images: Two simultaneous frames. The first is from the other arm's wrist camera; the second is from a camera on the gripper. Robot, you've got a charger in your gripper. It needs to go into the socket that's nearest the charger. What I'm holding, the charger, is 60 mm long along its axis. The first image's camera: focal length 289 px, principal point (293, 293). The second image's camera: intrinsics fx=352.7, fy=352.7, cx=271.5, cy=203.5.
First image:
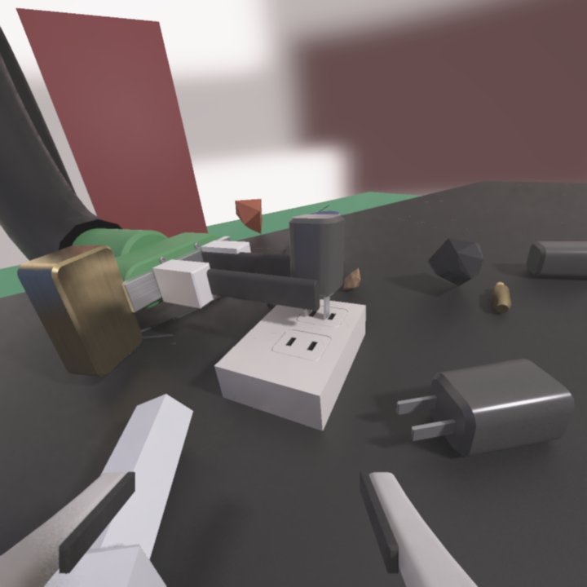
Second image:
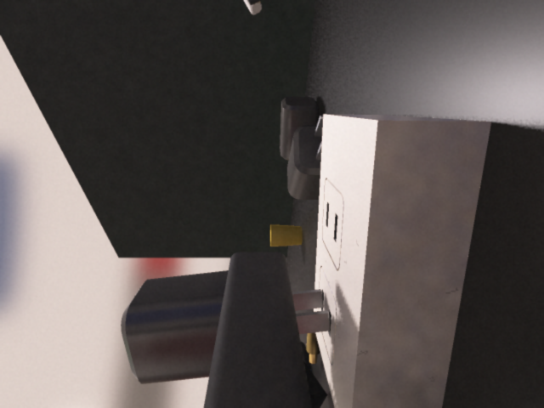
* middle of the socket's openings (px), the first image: (322, 315)
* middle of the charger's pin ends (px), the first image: (317, 315)
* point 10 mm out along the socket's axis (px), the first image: (321, 301)
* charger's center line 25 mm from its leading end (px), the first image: (317, 277)
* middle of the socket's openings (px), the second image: (325, 311)
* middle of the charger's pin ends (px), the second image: (325, 308)
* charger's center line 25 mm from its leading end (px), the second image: (248, 317)
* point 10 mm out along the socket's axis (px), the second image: (295, 312)
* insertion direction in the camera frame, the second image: [1.00, 0.00, 0.04]
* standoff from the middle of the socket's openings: 1 mm
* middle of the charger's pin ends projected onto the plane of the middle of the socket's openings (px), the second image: (327, 308)
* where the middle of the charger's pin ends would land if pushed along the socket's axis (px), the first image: (317, 316)
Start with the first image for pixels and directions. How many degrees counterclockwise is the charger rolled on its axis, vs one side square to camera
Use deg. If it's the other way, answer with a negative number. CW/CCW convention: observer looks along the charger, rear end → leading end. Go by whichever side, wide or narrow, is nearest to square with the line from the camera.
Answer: -22
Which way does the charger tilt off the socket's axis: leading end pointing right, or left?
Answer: left
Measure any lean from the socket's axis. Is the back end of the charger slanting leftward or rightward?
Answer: It slants rightward.
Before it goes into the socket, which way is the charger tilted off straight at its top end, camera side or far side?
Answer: Far side
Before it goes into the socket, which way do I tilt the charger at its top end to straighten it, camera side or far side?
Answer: Camera side
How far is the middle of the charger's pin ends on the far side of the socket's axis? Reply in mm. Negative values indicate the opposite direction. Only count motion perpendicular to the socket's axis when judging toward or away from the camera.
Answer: -1
